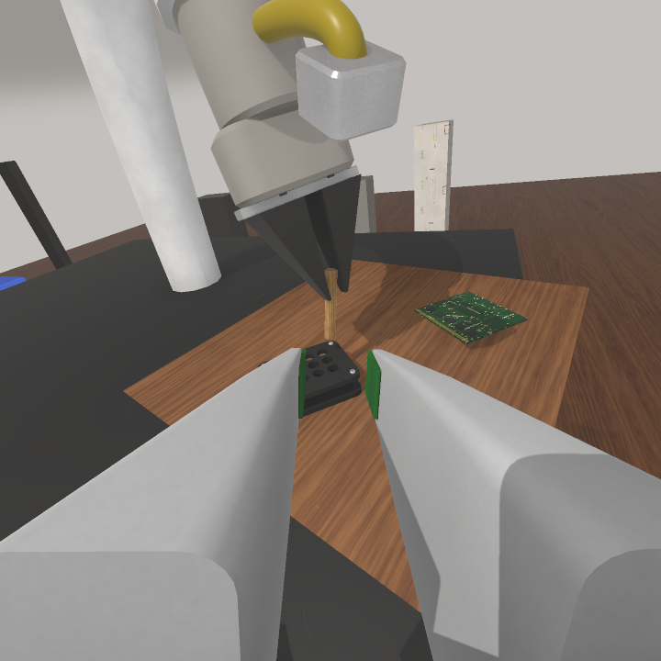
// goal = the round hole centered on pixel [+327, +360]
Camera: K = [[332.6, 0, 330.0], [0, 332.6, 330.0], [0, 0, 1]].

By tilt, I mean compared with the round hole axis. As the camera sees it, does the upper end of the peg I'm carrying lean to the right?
Yes
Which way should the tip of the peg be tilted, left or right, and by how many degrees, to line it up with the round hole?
Right, 9.7 degrees
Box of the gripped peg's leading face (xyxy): [324, 334, 335, 339]
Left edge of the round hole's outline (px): (321, 360)
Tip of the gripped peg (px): (329, 337)
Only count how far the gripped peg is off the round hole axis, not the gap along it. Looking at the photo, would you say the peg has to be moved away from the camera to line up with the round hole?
No
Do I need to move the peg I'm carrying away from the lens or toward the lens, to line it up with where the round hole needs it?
I need to move it toward the lens.
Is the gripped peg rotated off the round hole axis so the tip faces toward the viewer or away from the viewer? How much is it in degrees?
5.2 deg toward
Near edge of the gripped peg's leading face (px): (330, 339)
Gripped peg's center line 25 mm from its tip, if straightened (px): (325, 309)
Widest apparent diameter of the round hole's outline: 11 px
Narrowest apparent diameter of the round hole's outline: 7 px
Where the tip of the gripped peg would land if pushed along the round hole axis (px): (332, 351)
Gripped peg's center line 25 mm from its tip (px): (330, 307)
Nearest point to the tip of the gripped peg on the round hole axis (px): (324, 345)
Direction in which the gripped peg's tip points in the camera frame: [-0.02, 0.91, 0.42]
